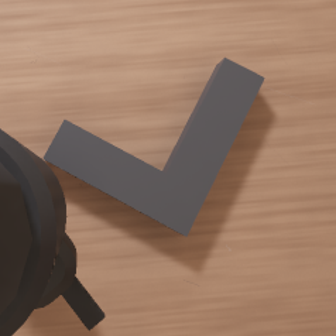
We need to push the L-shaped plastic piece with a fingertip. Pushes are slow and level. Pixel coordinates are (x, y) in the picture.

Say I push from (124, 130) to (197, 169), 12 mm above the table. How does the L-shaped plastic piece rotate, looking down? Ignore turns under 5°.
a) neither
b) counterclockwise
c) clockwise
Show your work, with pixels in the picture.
In the picture, it goes mostly right.
The center of mass is at (164, 153).
The push's line passes through the center of mass.
Pushing right, through the center of mass, slides it with almost no turn.
Answer: a
